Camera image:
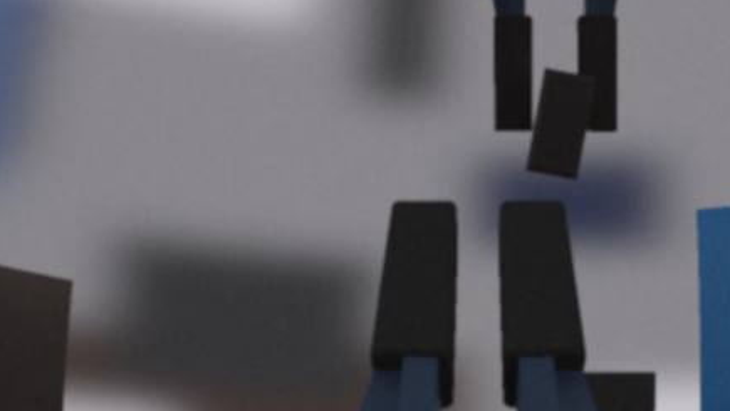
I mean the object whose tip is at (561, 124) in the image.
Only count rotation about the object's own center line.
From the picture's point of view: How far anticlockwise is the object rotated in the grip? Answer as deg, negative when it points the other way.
-11
